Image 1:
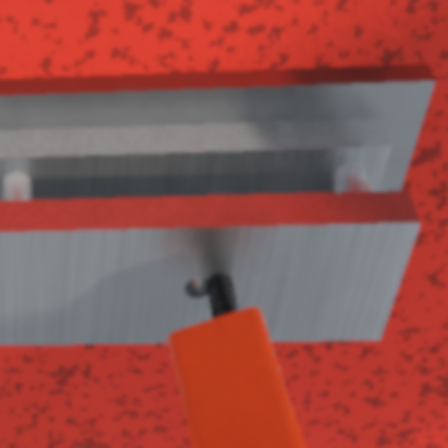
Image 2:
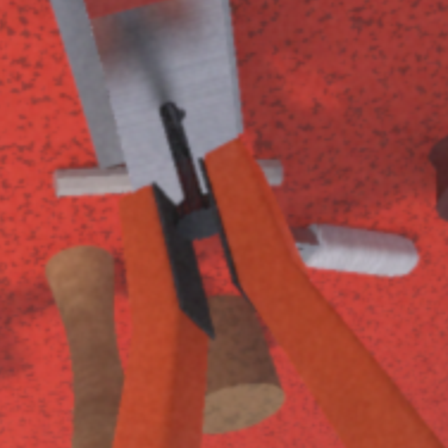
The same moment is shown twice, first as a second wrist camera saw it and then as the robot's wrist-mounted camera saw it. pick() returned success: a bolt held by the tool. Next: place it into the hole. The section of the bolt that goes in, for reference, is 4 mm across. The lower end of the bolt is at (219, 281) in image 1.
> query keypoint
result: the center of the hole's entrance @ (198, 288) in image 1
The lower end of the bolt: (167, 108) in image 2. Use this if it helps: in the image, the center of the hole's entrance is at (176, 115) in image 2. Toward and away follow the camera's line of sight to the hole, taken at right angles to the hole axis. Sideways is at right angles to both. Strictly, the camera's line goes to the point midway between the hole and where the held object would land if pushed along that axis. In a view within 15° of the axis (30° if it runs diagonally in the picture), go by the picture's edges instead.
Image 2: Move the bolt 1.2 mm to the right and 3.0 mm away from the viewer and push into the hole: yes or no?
Yes. It's already straight, so go ahead.
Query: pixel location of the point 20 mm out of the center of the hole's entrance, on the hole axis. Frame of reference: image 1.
(216, 383)
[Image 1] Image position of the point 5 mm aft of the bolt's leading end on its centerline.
(223, 304)
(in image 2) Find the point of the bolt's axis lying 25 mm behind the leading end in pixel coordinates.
(195, 204)
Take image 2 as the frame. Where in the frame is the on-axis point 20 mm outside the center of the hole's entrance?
(199, 189)
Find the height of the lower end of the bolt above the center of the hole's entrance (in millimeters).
0.2 mm
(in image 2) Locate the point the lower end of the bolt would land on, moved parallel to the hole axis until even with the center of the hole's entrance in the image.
(167, 107)
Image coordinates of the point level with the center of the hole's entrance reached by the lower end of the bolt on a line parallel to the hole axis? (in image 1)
(218, 281)
